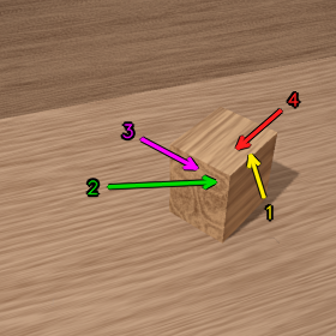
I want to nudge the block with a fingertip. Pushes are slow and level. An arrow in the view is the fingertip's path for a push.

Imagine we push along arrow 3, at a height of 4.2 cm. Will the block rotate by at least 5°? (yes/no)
yes
